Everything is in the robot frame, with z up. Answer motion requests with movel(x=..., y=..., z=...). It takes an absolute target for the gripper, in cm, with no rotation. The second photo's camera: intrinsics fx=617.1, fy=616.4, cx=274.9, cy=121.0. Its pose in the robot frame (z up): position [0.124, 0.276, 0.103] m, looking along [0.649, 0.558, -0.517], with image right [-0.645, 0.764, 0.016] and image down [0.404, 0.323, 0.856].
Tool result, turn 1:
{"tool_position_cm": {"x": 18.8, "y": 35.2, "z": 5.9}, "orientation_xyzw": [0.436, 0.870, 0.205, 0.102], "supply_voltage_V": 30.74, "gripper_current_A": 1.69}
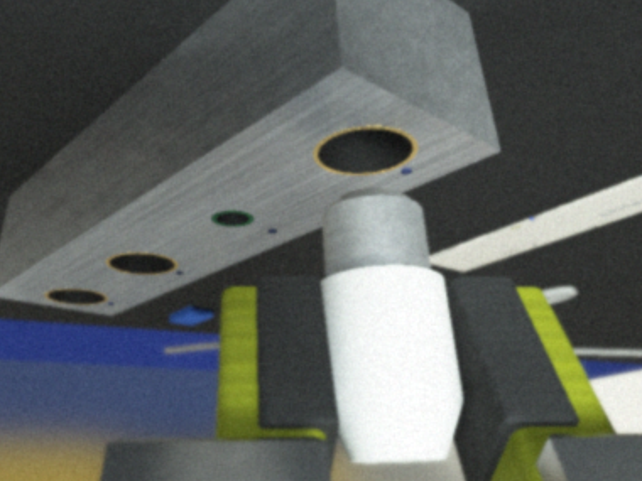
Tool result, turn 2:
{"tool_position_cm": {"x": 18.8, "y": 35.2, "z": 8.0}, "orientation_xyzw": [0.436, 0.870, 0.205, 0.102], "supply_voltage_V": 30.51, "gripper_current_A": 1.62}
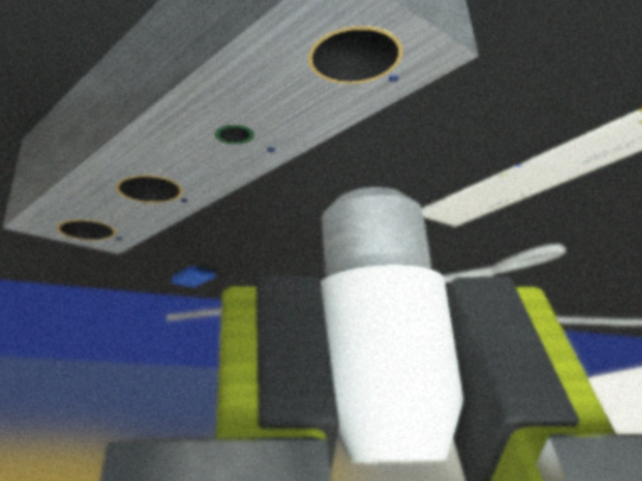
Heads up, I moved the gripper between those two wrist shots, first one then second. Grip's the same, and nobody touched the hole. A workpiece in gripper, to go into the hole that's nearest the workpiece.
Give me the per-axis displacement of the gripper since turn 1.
{"x": 0.0, "y": 0.0, "z": 2.1}
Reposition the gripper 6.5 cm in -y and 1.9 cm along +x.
movel(x=20.7, y=28.7, z=8.0)
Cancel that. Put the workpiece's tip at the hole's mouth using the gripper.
movel(x=18.8, y=35.2, z=5.0)
